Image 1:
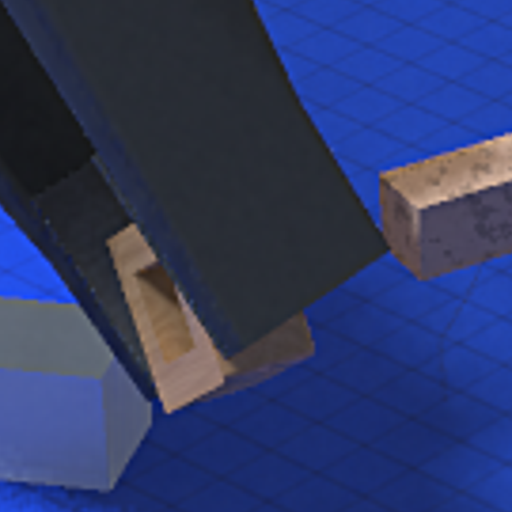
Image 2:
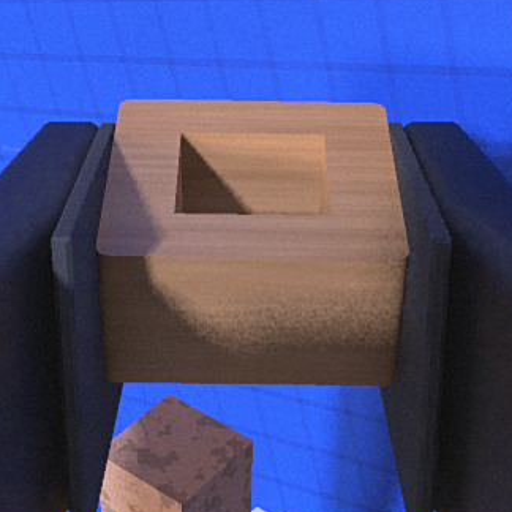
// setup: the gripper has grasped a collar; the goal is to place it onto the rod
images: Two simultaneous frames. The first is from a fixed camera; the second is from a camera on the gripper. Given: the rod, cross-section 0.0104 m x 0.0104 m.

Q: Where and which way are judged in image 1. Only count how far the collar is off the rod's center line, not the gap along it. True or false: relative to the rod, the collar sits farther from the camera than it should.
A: True
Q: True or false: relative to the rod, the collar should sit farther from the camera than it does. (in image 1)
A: False
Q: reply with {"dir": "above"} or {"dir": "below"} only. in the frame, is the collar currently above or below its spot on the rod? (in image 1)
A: {"dir": "below"}
